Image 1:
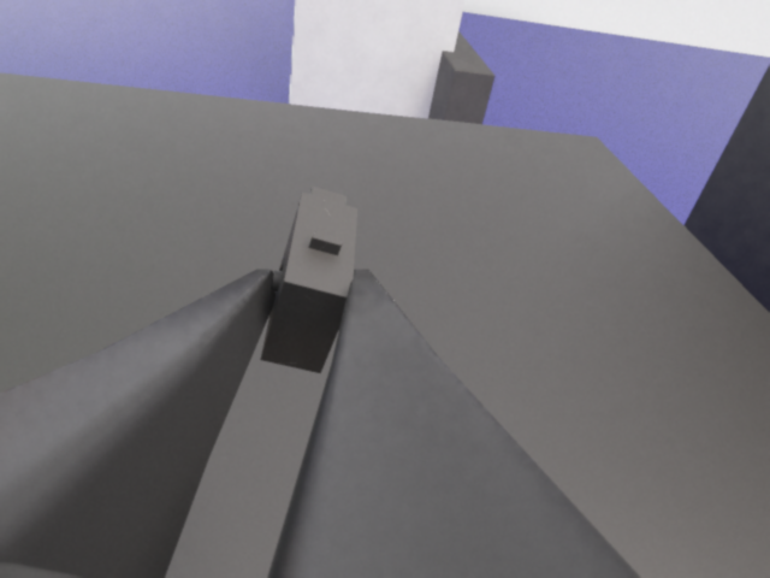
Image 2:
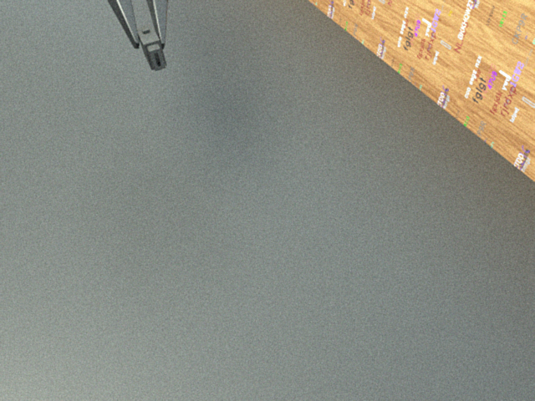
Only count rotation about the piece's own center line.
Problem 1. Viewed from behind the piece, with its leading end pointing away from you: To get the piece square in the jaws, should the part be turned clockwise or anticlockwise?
Anticlockwise
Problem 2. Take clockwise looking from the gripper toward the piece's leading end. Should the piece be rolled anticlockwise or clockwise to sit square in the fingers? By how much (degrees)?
Anticlockwise, 19°
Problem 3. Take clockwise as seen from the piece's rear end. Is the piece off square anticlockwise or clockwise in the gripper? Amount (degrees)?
Clockwise, 19°
